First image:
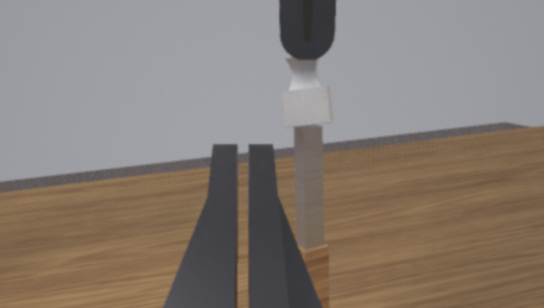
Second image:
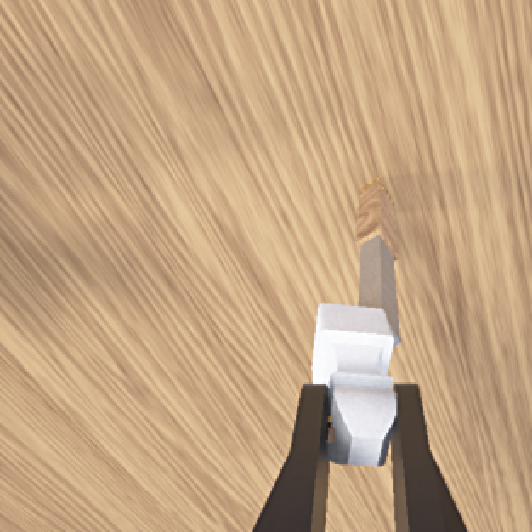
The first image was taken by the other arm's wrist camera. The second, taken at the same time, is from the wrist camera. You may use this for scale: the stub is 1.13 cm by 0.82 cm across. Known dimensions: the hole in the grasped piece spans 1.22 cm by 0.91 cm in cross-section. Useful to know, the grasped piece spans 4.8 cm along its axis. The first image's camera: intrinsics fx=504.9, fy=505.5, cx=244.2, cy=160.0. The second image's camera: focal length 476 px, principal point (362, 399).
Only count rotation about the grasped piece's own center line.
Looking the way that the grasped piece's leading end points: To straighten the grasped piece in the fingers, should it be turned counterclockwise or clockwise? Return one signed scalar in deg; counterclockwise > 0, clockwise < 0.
8.4
